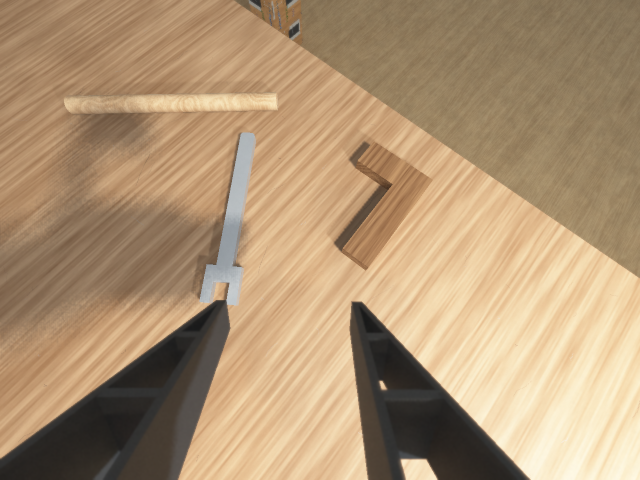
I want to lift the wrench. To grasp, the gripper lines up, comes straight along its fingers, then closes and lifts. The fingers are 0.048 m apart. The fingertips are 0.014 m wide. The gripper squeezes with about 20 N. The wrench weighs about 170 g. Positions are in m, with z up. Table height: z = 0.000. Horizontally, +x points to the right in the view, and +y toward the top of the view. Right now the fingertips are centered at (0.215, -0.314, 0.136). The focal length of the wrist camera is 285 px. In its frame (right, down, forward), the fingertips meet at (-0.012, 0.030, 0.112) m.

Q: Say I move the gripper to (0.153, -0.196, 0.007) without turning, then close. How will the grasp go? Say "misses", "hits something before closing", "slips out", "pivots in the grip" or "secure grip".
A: secure grip

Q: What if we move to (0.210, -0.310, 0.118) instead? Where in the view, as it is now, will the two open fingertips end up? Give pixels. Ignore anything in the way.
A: (229, 306) and (333, 307)

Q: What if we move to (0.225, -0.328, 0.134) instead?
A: (251, 351) and (375, 352)
